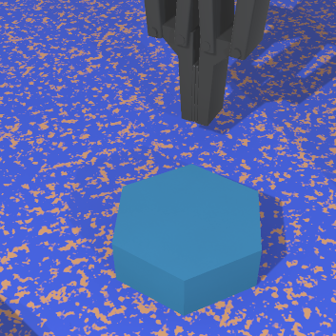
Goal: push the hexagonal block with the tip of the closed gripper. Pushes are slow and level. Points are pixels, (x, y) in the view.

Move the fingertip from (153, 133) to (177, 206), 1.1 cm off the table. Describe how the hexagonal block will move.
It slides along with almost no turn.
